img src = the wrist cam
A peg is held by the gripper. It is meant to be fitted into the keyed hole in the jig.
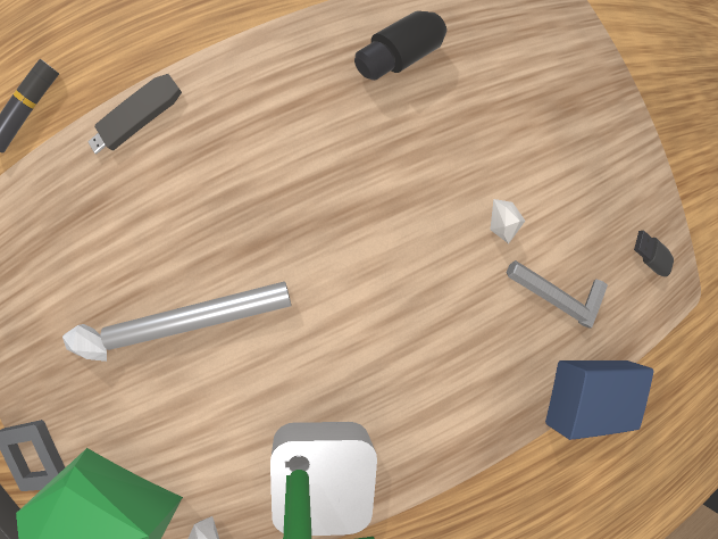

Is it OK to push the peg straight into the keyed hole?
Yes. It's lined up and straight, so guide it straight in.
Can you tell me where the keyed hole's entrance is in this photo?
(298, 464)
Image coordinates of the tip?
(299, 476)
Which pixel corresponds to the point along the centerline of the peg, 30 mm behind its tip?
(299, 523)
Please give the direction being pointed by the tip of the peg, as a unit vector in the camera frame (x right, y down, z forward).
[0.00, -0.04, 1.00]
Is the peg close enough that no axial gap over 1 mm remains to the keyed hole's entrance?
No
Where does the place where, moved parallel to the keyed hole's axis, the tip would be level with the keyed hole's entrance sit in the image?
(299, 465)
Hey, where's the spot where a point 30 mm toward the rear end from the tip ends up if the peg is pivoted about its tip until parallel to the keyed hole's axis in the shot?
(299, 523)
